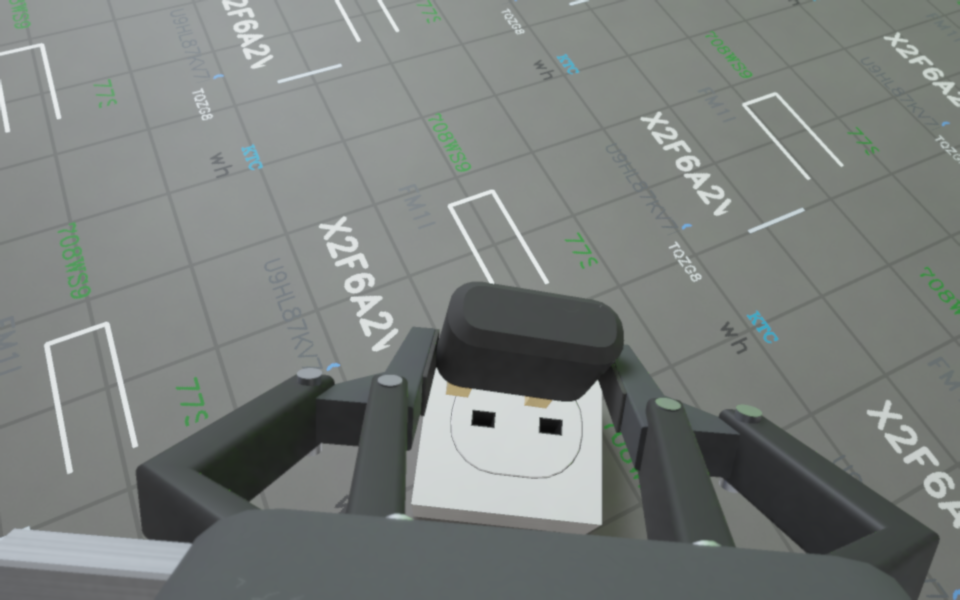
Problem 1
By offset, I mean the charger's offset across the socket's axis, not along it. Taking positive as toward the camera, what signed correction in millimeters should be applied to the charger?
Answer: -5.2 mm
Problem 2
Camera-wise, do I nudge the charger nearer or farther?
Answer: farther
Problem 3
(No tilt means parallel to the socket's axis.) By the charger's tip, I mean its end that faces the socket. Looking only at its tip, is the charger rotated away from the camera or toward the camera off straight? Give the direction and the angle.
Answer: Toward the camera, 4°
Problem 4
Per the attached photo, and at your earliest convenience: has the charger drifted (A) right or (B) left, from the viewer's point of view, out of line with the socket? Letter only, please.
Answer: B
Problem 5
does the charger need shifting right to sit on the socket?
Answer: yes
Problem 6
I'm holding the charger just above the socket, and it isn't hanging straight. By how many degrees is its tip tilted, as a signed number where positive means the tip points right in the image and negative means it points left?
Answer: -5°
